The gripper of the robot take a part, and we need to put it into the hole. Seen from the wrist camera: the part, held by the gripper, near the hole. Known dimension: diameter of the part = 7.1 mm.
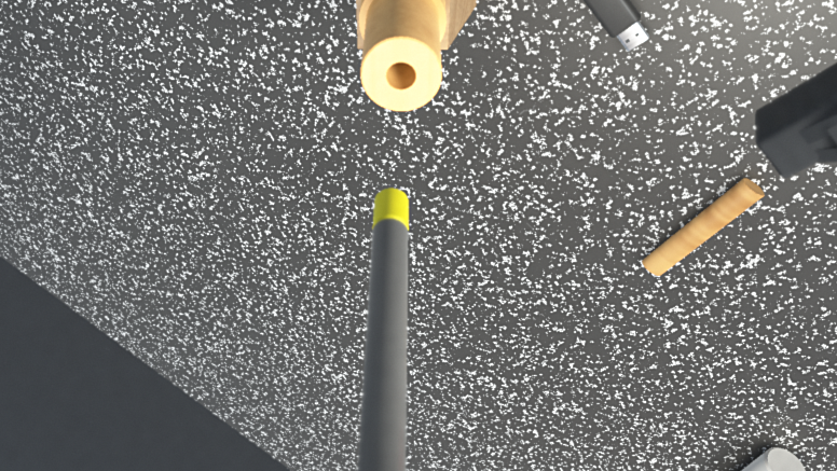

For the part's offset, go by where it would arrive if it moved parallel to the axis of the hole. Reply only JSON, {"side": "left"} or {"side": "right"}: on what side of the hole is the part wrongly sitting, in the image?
{"side": "left"}
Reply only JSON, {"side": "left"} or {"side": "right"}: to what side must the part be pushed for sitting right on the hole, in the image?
{"side": "right"}
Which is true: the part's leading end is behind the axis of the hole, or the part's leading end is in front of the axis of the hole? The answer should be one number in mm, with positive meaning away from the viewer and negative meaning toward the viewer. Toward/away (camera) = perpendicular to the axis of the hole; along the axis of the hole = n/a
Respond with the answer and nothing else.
-2.0
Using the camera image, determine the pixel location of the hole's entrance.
(401,76)
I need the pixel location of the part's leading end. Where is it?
(391,199)
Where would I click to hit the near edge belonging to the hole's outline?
(401,61)
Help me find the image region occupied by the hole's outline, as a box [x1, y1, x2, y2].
[386, 62, 416, 89]
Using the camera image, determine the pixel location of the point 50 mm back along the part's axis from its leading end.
(384,383)
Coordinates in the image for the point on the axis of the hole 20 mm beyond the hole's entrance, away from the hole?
(400,117)
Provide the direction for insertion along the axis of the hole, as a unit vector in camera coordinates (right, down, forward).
[0.02, -0.71, 0.70]
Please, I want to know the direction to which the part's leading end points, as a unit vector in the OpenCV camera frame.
[0.02, -0.71, 0.70]
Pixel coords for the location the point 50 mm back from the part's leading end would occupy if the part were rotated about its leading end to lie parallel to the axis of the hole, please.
(384,383)
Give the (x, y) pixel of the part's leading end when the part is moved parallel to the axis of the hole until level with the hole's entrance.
(396,68)
